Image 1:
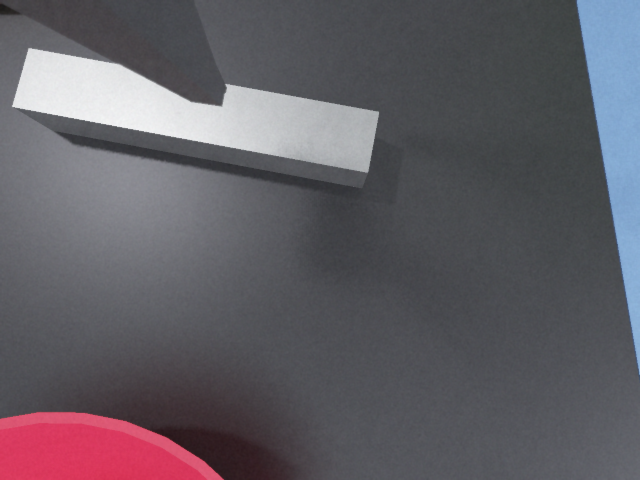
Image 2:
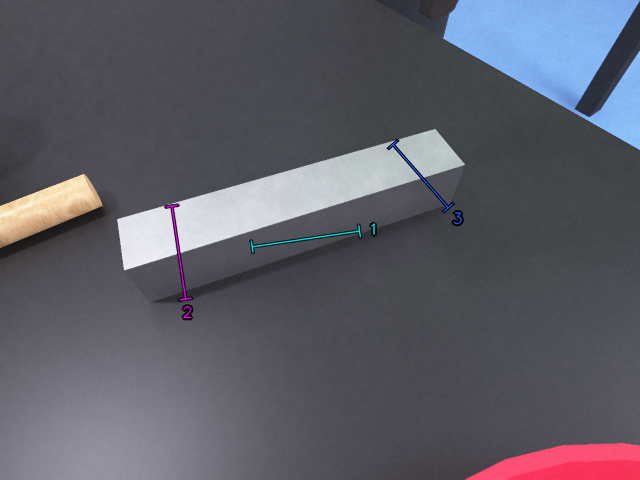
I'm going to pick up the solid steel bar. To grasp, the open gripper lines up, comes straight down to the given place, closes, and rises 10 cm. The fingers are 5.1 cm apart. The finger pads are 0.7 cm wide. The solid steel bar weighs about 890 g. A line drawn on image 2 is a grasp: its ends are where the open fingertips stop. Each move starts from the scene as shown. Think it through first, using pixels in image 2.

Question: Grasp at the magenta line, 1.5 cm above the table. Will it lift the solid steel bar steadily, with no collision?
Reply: Open fingertips: (171, 206) and (185, 299)
Way in: clear.
The fingers overlap it by 1.3 cm from their tips.
Width at the pads: 2.7 cm
Once gripped, the pads press on it head-on.
Weight: about 890 g
Center of mass: (300, 210), 5.7 cm horizontally from the middle of where it's gripped
That's more twist than the pads can resist.
Answer: No

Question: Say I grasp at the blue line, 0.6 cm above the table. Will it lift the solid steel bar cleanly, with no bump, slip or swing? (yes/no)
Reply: Open fingertips: (392, 144) and (448, 207)
Way in: clear.
The fingers overlap it by 2.2 cm from their tips.
Width at the pads: 2.6 cm
Once gripped, the pads press on it head-on.
Weight: about 890 g
Center of mass: (300, 210), 6.9 cm horizontally from the middle of where it's gripped
That's more twist than the pads can resist.
Answer: no
